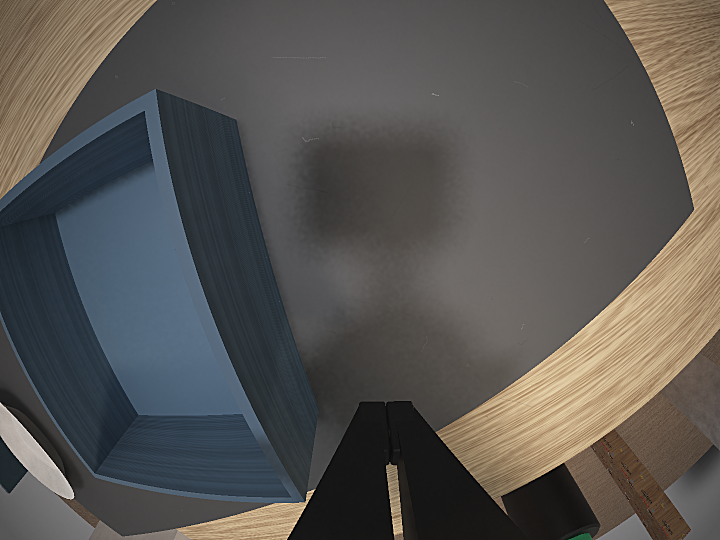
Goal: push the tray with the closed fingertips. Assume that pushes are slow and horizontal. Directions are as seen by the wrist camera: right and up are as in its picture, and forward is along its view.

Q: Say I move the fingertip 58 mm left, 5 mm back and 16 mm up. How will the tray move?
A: It slides along with almost no turn.

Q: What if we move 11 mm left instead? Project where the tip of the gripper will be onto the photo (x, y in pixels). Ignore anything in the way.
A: [353, 409]

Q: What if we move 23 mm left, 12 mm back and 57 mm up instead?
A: [309, 232]
